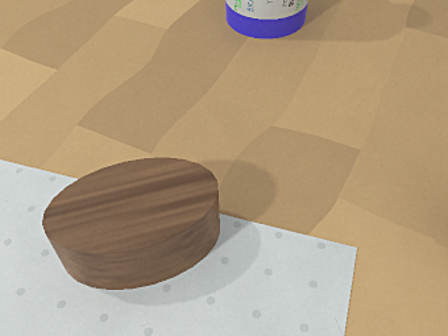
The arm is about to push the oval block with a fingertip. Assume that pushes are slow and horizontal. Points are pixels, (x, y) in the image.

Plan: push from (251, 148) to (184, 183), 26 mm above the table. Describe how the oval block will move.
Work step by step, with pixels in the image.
In the image, it goes mostly left.
The center of mass is at (138, 222). Projected to the push's height, it's at (134, 208).
The push's line passes through the center of mass.
Pushing left, through the center of mass, slides it with almost no turn.
Answer: It slides along with almost no turn.
